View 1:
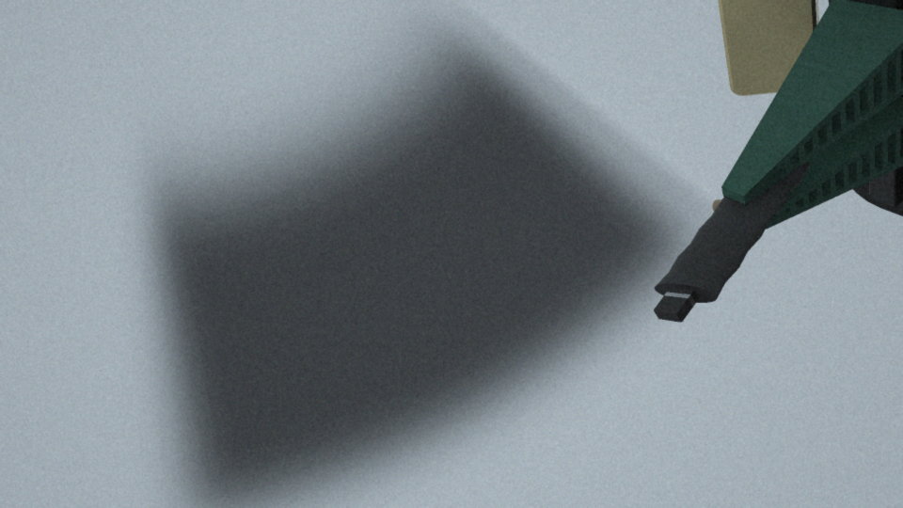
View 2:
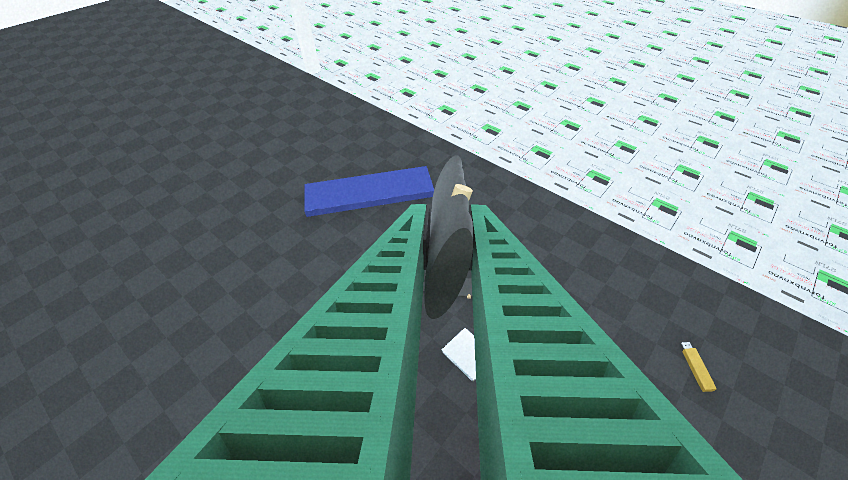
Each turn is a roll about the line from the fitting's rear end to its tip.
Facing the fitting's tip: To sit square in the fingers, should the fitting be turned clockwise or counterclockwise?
Clockwise
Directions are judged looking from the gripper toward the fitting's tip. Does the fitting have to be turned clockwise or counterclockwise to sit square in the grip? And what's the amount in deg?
Counterclockwise, 18°
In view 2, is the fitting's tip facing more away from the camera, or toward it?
Away
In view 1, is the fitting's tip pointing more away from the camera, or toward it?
Toward
